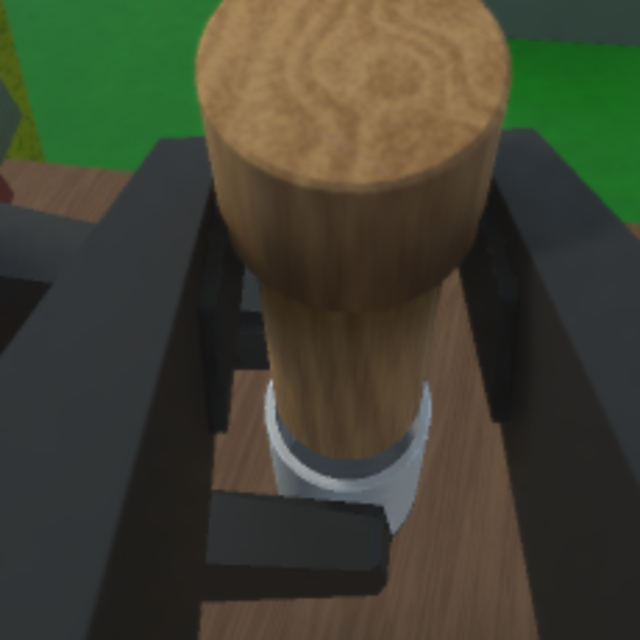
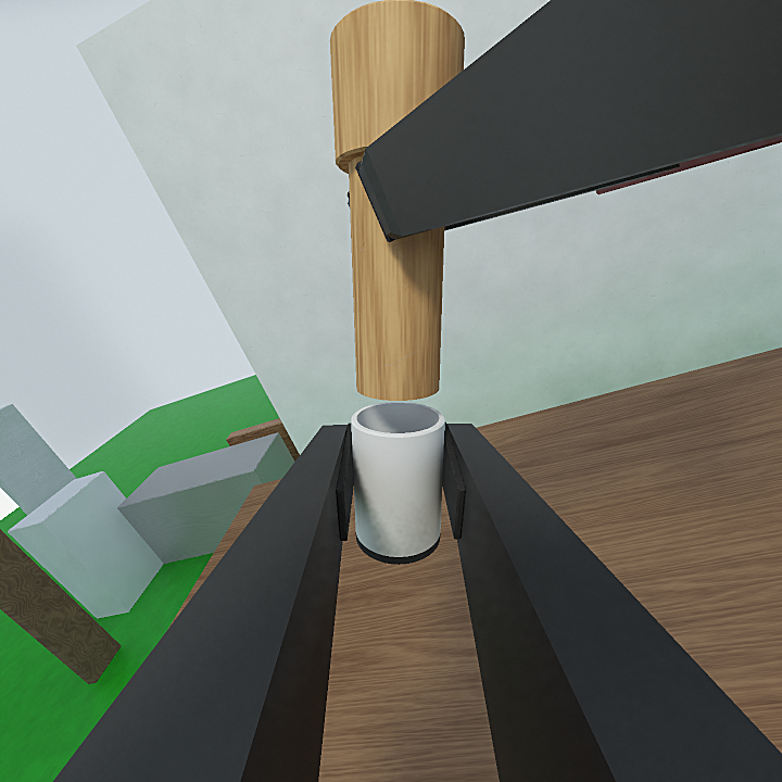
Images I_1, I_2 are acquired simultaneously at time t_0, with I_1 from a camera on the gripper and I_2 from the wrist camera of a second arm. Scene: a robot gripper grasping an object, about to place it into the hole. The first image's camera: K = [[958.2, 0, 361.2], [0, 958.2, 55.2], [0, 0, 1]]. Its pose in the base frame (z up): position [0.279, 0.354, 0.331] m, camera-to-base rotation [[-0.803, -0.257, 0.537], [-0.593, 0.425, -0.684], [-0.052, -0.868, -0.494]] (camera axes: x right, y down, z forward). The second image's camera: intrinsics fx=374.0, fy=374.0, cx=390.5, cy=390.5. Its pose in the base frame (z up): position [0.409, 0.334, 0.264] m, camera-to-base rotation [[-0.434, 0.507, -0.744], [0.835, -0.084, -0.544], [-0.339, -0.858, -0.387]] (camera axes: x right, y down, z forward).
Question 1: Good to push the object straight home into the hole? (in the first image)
Yes. It's lined up and straight, so push it straight in.
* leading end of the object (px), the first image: (348, 382)
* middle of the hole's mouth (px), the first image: (348, 403)
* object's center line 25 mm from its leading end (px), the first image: (350, 298)
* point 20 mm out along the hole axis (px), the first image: (349, 344)
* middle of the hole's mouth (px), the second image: (397, 416)
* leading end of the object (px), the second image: (397, 387)
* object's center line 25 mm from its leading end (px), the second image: (397, 281)
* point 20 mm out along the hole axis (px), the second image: (397, 337)
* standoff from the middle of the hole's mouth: 7.7 mm
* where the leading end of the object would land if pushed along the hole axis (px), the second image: (397, 416)
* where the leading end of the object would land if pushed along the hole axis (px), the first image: (348, 403)
